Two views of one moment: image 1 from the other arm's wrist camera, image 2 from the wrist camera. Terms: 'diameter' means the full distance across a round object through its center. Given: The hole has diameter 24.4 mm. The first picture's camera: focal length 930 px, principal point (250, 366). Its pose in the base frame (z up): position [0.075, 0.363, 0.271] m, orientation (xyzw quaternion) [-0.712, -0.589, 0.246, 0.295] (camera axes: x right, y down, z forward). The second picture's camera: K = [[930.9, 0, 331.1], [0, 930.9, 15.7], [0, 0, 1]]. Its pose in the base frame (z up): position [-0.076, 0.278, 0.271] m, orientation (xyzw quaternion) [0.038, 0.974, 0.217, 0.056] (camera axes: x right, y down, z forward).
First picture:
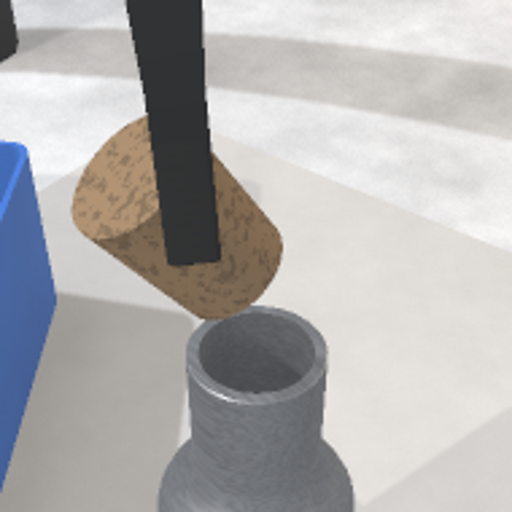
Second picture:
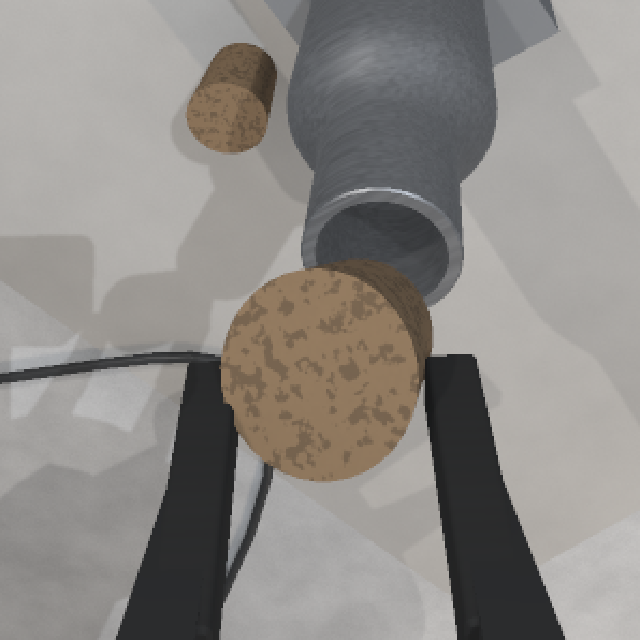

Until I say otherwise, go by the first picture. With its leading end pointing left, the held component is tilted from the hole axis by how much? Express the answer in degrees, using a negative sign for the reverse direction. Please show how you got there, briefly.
Leading end at (231, 267)
20 mm back along its center line: (166, 207)
If it were straight, that would be at (229, 177)
The difference has a component of 63.1 px left
At about 5.8 px/mm, that's 63.1 / 5.8 = 10.9 mm
Its rear end leans asin(10.9 / 20) = 33° that way, so its leading end points right
=> -33
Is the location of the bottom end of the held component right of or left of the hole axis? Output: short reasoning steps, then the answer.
Leading end at (231, 267), hole at (256, 351)
Gap along the axis ≈ 24.5 mm
Pushed straight in, it lands at (233, 360)
Its miss has a component of 23.8 px left
Scale that way ≈ 4.82 px/mm
Offset = 23.8 / 4.82 = 4.9 mm
=> left
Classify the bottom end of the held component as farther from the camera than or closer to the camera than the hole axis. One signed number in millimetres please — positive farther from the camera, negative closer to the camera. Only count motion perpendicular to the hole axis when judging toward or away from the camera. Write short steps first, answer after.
The first picture: leading end at (231, 267), hole at (256, 351)
The second picture: leading end at (360, 332), hole at (381, 256)
Let g be the gap along the axis, d the offset away from the first picture's camera, and s the offset to the right in the first picture
s ≈ -4.9 mm
In the first picture it looks 15.7 mm out along the axis: 0.72 g + 0.69 d + 0.01 s = 15.7
In the second picture it looks -2.4 mm across the axis (right is positive): 1.0 d - 0.05 s = -2.4
Solving: g = 24.4 mm, d = -2.6 mm
=> -2.6
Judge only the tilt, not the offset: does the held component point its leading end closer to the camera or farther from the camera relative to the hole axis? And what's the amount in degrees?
farther, 12°
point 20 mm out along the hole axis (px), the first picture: (257, 277)
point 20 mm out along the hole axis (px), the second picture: (376, 337)
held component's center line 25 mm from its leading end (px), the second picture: (325, 365)
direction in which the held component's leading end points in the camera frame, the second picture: [0.21, 0.16, 0.96]
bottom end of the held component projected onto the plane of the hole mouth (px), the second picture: (369, 233)
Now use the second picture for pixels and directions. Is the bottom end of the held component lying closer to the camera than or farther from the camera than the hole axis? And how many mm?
closer, 5.0 mm
